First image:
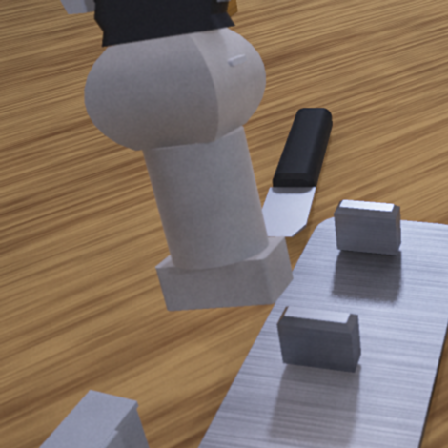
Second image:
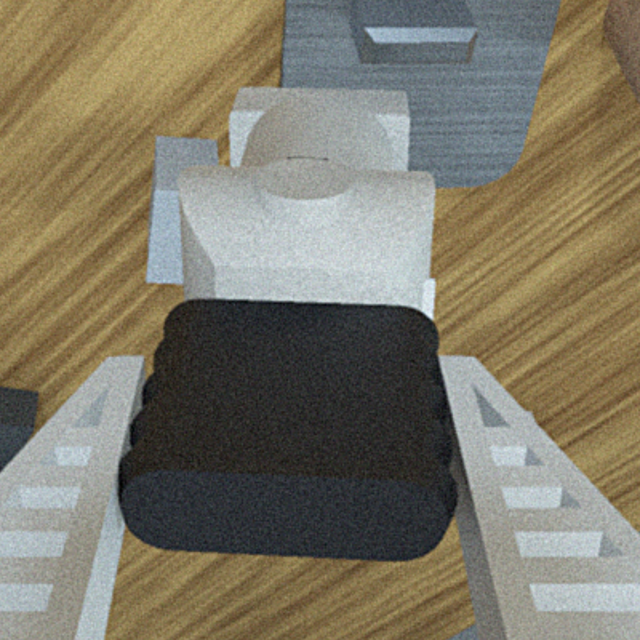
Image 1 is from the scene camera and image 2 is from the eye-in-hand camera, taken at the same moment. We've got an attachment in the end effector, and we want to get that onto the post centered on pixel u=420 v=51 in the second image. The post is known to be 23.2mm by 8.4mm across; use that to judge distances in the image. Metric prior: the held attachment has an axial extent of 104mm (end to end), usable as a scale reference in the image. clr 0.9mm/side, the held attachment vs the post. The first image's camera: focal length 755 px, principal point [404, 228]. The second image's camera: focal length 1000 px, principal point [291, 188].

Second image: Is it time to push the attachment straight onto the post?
No. Swing the attachment's back end 5 degrees right and 16 degrees to the far side, pivoting on its leading end. Roll it 3 degrees clockwise, as seen from its back end. Shift the attachment 23 mm right and 2 mm to the near side. Then slide it straight on.
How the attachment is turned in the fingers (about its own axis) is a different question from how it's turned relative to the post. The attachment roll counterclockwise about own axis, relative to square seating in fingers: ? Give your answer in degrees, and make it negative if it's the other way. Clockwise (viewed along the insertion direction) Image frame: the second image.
0
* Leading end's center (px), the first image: [231, 294]
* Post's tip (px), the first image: [317, 314]
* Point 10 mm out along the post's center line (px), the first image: [313, 288]
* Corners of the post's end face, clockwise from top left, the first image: [289, 306], [349, 313], [345, 322], [284, 315]
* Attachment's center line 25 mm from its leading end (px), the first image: [211, 212]
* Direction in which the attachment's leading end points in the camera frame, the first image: [0.15, 0.94, 0.32]
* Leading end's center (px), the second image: [321, 131]
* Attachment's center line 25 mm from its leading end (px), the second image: [315, 185]
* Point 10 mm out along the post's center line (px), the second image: [431, 78]
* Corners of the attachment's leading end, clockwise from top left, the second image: [237, 86], [407, 89], [402, 174], [239, 170]
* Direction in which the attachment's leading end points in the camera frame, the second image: [0.07, -0.43, 0.90]
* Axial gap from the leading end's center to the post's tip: 13 mm
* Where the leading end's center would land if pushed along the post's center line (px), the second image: [313, 94]
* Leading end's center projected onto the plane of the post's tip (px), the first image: [238, 328]
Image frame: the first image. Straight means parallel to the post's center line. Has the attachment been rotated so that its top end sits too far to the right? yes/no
no
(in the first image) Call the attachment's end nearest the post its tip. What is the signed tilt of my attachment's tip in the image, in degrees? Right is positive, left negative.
3°
